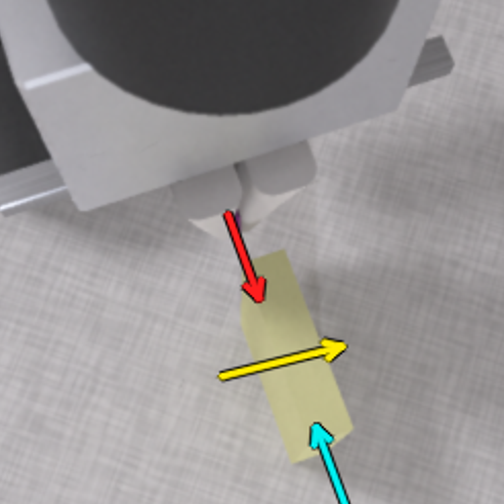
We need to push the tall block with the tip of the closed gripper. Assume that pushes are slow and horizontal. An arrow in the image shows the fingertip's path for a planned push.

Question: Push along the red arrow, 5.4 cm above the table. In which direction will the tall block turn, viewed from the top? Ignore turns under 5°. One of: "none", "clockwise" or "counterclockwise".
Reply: none
